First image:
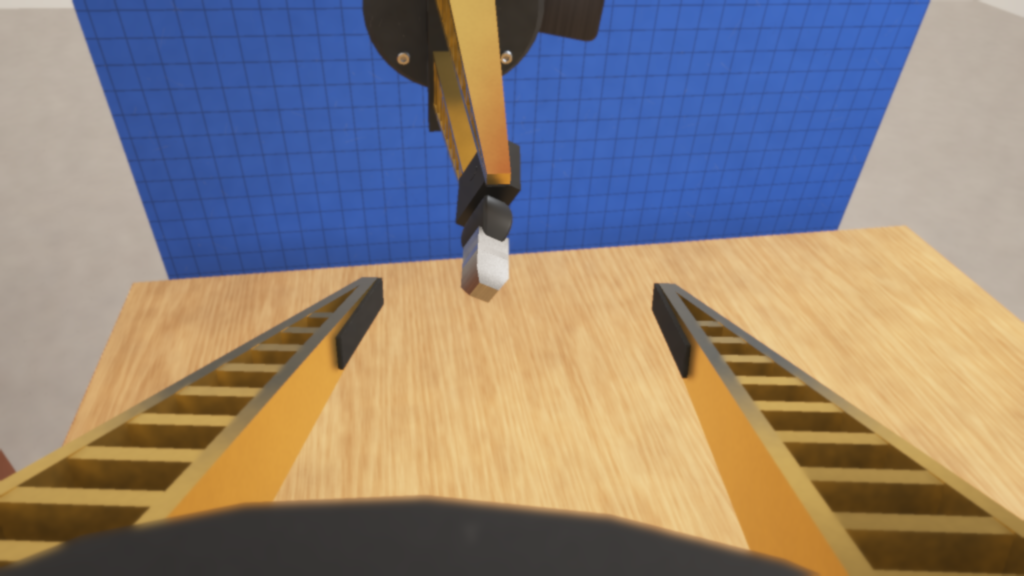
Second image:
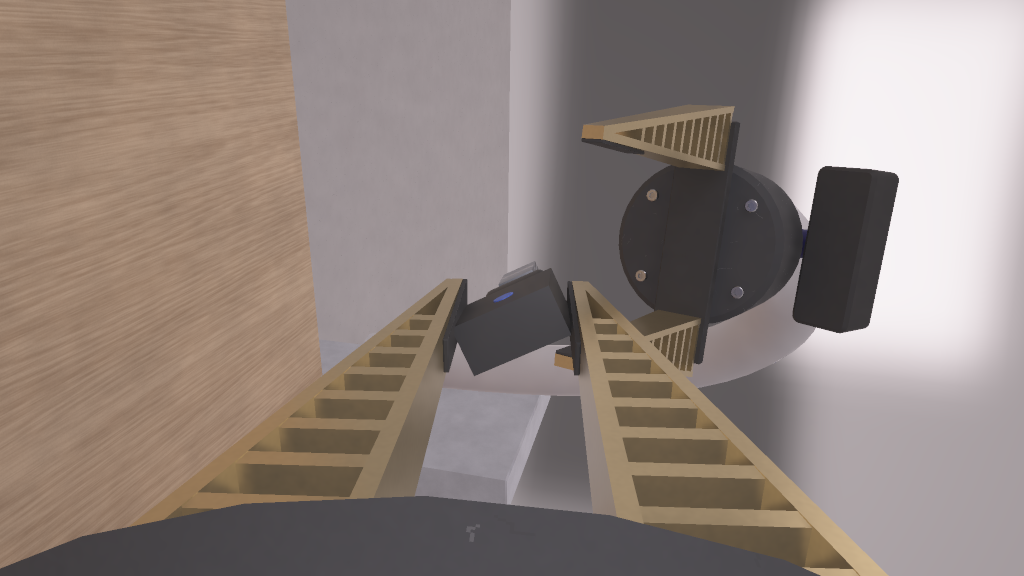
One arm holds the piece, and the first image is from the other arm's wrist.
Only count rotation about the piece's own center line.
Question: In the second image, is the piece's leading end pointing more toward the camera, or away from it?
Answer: Away
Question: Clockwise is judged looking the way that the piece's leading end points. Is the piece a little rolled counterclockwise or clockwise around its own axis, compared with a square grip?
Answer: Counterclockwise
